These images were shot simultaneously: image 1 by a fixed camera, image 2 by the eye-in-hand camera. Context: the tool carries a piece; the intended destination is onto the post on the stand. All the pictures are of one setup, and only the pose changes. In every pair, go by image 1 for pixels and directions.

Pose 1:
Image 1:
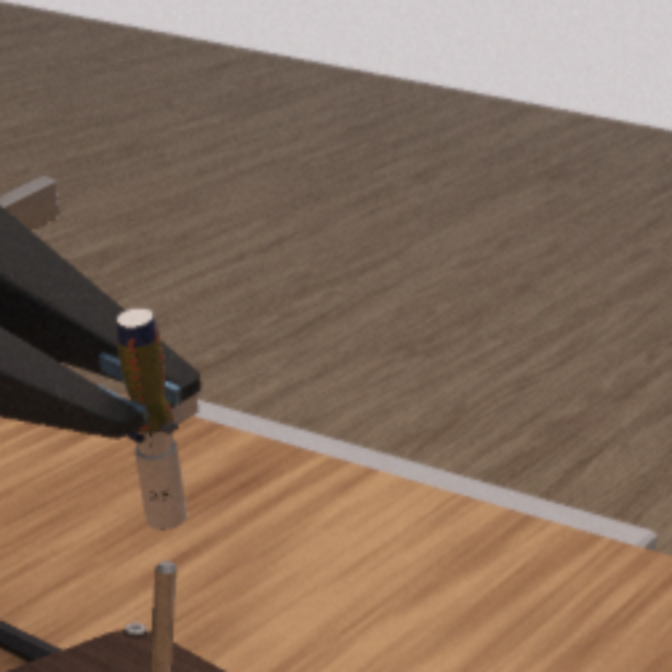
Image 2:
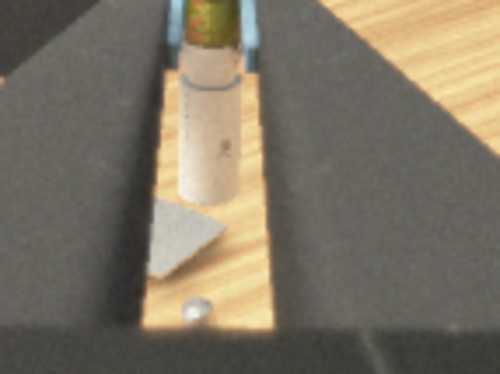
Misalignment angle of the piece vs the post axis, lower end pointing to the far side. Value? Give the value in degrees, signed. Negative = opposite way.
10
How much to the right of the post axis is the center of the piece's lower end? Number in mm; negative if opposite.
-1
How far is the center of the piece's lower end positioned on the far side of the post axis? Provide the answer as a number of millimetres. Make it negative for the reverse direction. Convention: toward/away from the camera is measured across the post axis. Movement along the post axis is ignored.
-8
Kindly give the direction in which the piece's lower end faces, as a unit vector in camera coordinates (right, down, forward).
[0.11, 0.92, 0.36]
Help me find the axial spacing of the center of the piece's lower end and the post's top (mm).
16 mm

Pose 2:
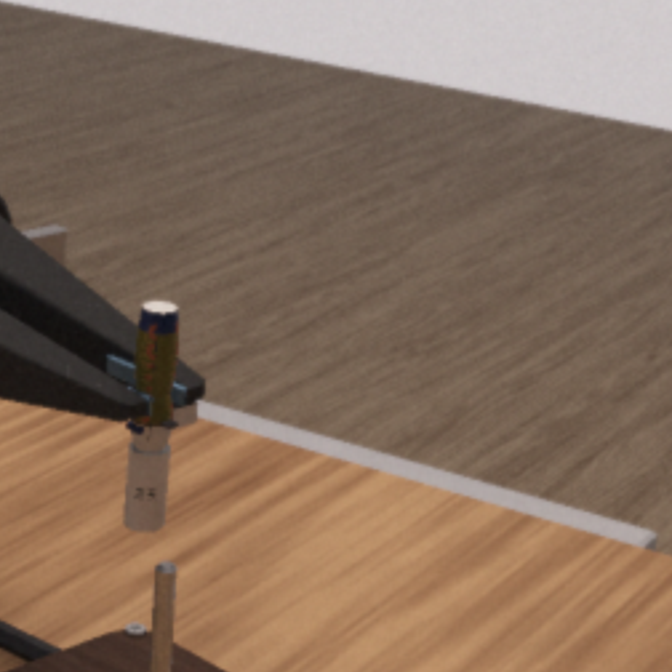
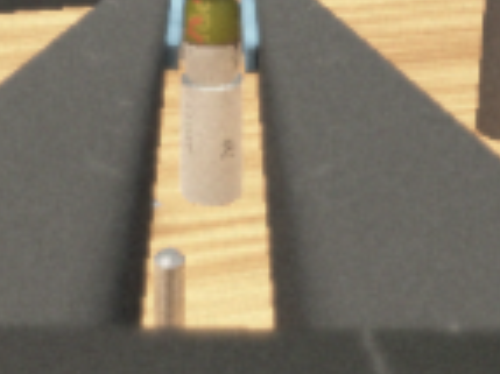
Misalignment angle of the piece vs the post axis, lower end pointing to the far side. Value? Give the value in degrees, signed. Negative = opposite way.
0
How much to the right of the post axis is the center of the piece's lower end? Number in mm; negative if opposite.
-6
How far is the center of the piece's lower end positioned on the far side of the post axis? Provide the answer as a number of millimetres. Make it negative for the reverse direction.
-4
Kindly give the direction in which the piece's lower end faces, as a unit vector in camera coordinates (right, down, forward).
[-0.08, 0.98, 0.19]
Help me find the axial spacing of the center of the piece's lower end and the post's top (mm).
12 mm

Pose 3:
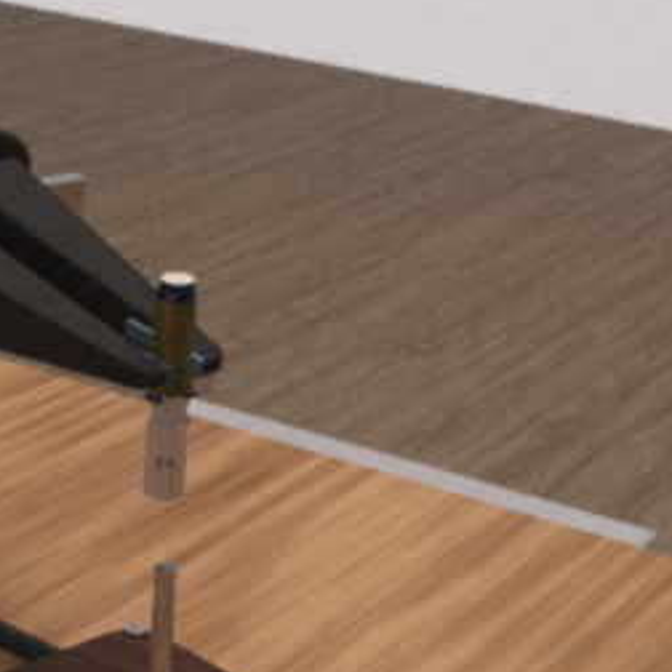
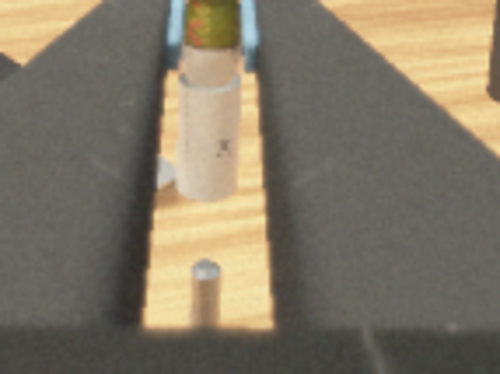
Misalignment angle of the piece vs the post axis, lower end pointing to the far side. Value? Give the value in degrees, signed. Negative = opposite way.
1
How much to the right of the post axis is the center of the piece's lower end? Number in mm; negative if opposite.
-2
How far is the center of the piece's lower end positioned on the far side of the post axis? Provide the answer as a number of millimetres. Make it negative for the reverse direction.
2
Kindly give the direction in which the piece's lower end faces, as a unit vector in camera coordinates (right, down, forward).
[-0.07, 0.98, 0.21]
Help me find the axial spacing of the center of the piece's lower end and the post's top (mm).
17 mm
